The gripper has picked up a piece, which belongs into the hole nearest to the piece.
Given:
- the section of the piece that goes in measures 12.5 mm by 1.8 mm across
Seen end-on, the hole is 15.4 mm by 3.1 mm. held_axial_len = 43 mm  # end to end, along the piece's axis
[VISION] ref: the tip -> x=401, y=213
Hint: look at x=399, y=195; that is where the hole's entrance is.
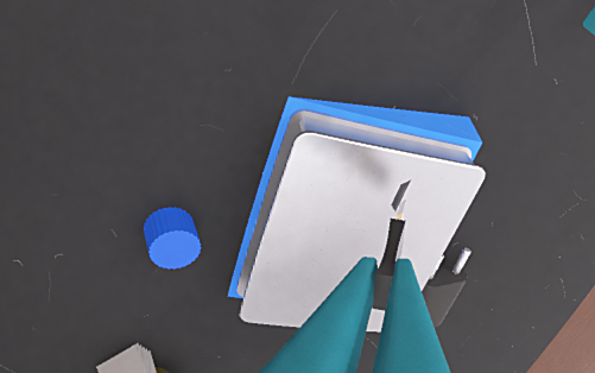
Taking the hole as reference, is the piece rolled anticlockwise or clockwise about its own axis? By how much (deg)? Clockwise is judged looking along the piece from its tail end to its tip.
anticlockwise, 16 degrees
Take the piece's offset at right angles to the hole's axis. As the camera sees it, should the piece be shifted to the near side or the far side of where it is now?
the far side
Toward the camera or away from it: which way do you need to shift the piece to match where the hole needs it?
Away
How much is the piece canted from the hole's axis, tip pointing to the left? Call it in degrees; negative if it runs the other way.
-19
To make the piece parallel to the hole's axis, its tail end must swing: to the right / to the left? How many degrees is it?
right, 19 degrees
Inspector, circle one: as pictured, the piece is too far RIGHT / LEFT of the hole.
Left
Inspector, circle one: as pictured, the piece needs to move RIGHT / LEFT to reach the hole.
Right
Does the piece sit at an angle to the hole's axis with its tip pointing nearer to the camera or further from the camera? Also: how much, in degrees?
further, 17 degrees
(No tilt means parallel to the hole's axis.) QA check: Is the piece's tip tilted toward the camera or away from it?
The tip is tilted 17° away from the camera.
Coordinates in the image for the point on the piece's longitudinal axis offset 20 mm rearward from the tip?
x=393, y=246
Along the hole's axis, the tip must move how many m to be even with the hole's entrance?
0.0102 m
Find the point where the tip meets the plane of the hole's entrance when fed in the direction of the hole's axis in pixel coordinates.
x=393, y=195
